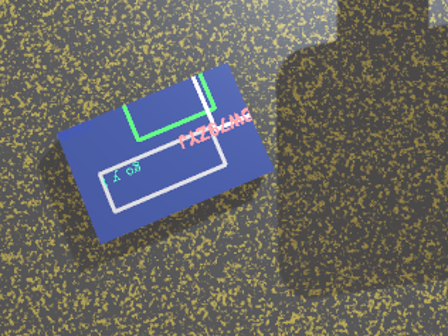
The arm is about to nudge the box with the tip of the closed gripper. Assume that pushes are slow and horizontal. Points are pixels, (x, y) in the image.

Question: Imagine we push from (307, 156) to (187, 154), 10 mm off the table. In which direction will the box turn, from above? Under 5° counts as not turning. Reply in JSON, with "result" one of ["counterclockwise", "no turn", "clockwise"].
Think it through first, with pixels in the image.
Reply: In the image, it goes mostly left.
The center of mass is at (164, 152).
The push's line passes through the center of mass.
Pushing left, through the center of mass, slides it with almost no turn.
Answer: {"result": "no turn"}
